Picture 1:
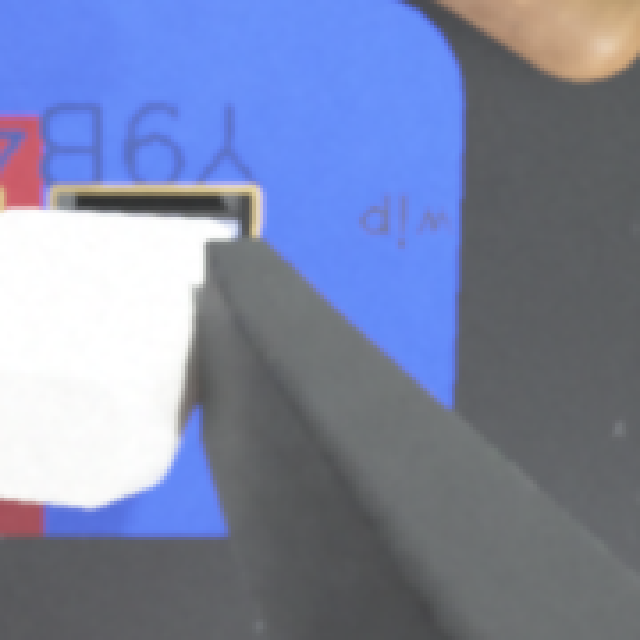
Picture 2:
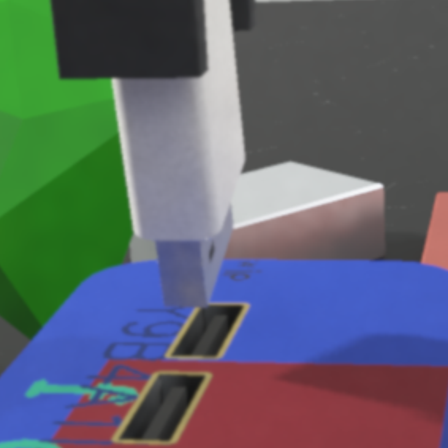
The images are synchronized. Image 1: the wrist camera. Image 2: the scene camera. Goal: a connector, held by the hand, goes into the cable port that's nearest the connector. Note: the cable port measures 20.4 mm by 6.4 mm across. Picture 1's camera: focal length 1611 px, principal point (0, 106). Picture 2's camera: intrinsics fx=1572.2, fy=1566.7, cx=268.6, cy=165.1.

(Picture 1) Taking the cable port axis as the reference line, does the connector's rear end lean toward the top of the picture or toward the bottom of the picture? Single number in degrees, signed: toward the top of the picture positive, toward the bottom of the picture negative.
-1

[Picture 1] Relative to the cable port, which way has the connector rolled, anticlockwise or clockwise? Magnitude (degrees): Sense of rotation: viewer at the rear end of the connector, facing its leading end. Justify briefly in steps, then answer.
Across its leading end, its midline runs from (37, 239) to (238, 252)
Matched to the cable port, that would run from (37, 239) to (238, 252)
So it's rolled about 0°
Answer: 0 degrees

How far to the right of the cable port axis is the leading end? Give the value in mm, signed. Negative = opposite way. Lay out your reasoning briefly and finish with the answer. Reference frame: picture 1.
Leading end at (136, 245), cable port at (154, 221)
Gap along the axis ≈ 10.2 mm
Pushed straight in, it lands at (129, 221)
Its miss has a component of 24.5 px to the left
Scale that way ≈ 9.68 px/mm
Offset = 24.5 / 9.68 = 2.5 mm
Answer: -2.5

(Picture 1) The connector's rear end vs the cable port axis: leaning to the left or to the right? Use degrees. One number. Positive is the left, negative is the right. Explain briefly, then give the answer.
Leading end at (136, 245)
30 mm back along its center line: (59, 339)
If it were straight, that would be at (160, 339)
The difference has a component of 99.7 px to the left
At about 12.62 px/mm, that's 99.7 / 12.62 = 7.9 mm
Its rear end leans asin(7.9 / 30) = 15° that way, so its leading end points to the right
Answer: 15
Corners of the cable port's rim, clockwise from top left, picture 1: (55, 192), (253, 191), (252, 251), (55, 252)
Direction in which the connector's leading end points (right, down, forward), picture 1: [0.28, -0.17, 0.94]
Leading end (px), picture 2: (200, 266)
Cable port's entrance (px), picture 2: (209, 329)
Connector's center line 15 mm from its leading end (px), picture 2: (188, 171)
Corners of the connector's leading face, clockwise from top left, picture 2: (193, 226), (234, 227), (207, 308), (163, 307)
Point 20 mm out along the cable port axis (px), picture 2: (200, 191)
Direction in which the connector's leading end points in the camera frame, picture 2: [0.08, 0.87, 0.49]
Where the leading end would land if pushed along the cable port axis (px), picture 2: (204, 336)
